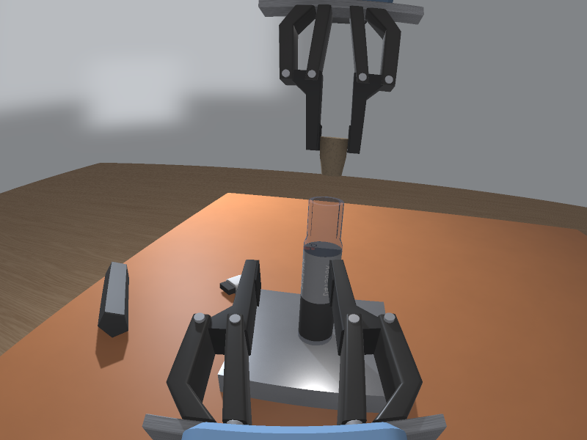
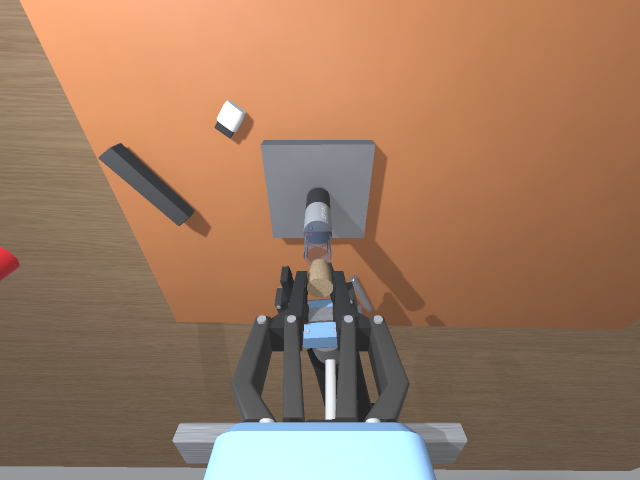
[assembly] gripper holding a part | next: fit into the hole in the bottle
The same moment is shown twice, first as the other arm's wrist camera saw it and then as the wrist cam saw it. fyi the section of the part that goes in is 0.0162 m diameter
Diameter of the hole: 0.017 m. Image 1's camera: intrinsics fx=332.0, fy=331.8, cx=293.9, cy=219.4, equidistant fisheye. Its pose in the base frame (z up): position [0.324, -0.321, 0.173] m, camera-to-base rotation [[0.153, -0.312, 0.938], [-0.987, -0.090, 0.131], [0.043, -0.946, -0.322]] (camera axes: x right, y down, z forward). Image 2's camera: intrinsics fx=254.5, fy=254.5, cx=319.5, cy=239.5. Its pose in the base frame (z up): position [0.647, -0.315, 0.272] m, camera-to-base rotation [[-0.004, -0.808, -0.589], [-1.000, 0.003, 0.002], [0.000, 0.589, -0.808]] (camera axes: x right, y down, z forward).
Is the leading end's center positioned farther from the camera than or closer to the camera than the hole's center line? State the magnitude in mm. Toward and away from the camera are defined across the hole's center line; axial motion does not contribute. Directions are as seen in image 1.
Farther, 4.3 mm
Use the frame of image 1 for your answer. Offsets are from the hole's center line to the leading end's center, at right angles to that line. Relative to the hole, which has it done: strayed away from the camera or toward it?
away
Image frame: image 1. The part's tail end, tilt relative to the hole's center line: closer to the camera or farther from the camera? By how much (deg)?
Farther, 2 degrees
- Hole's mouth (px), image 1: (326, 201)
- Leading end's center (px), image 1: (331, 174)
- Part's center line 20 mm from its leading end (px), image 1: (334, 142)
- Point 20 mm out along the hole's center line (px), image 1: (328, 168)
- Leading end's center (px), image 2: (319, 265)
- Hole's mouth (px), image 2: (317, 256)
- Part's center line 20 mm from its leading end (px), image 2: (319, 285)
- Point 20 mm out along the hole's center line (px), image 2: (317, 273)
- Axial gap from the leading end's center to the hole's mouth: 15.8 mm
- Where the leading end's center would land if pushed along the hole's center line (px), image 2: (319, 251)
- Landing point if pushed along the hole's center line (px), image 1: (329, 199)
